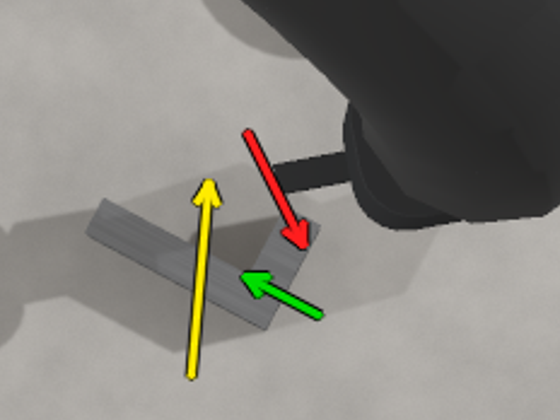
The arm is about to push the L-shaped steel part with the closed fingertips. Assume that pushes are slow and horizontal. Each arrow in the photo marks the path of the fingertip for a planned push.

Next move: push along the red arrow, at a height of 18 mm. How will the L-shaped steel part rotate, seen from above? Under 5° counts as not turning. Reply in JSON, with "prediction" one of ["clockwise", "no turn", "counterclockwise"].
{"prediction": "clockwise"}
